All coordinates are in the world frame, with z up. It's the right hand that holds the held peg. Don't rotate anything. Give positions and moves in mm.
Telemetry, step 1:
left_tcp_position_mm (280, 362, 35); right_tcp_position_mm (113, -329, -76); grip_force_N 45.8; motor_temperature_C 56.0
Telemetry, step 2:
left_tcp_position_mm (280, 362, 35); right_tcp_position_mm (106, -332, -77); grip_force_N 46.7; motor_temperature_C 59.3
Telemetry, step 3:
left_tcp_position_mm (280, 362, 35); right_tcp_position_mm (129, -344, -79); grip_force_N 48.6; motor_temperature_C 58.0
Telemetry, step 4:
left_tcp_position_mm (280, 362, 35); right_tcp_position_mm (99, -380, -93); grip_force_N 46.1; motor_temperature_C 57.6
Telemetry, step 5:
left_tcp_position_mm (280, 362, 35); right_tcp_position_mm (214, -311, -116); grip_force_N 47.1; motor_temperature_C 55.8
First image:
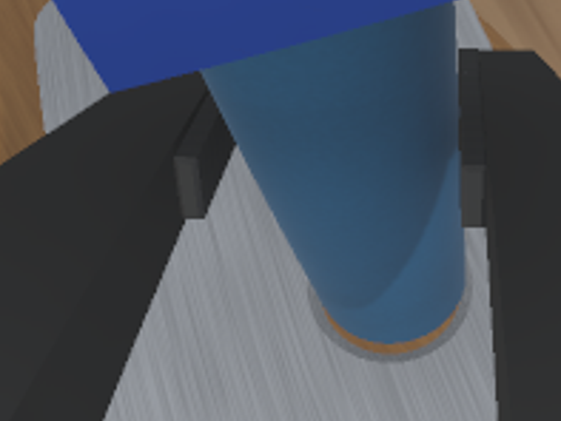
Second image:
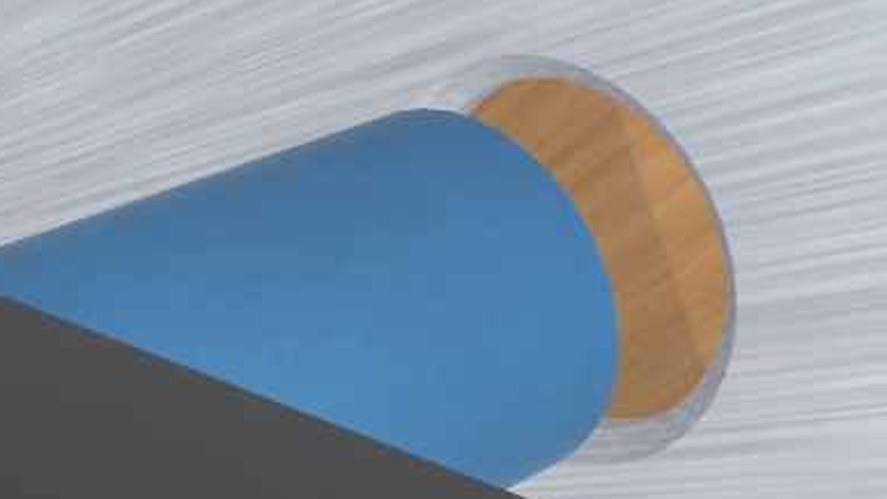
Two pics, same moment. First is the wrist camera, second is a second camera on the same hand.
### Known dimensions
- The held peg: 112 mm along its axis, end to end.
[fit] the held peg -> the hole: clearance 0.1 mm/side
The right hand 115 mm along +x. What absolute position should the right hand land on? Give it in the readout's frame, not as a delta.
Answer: (329, -311, -116)
